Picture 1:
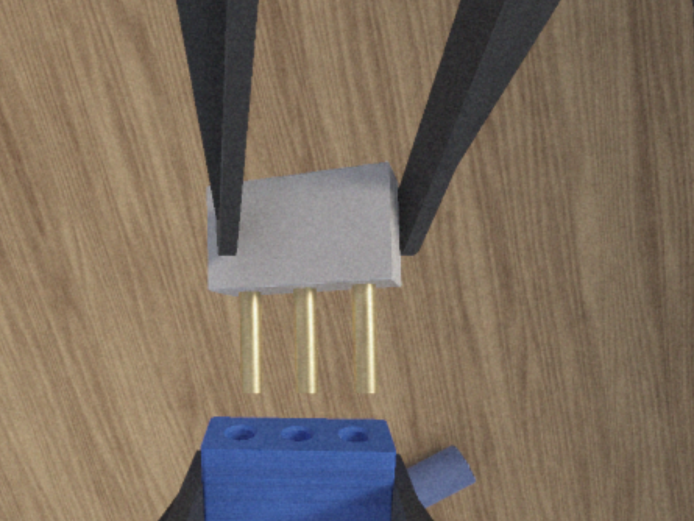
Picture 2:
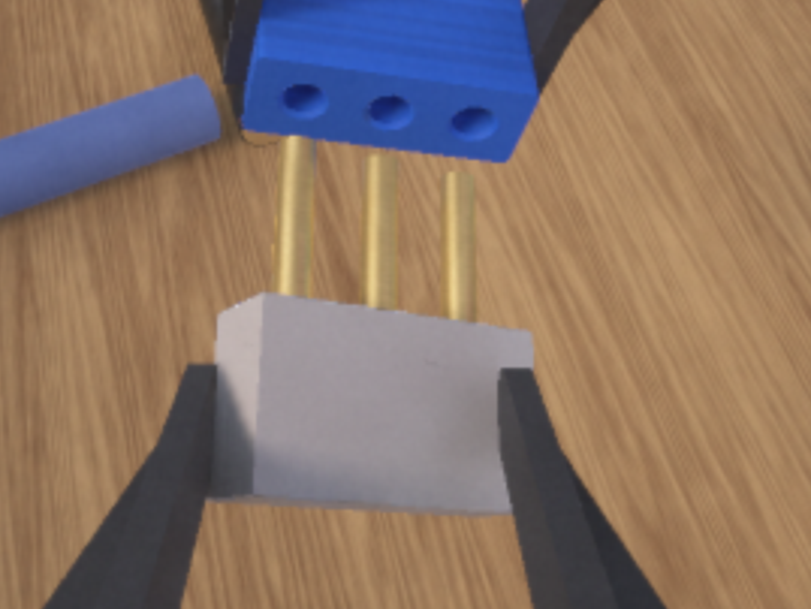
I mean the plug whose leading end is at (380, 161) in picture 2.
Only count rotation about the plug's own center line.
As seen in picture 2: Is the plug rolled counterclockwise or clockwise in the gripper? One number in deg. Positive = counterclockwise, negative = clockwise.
-29
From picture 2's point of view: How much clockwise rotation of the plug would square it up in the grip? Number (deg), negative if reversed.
-29
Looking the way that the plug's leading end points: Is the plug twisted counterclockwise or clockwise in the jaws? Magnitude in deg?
29 degrees clockwise
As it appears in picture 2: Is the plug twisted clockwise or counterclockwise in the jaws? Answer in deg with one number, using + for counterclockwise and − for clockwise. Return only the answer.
-29
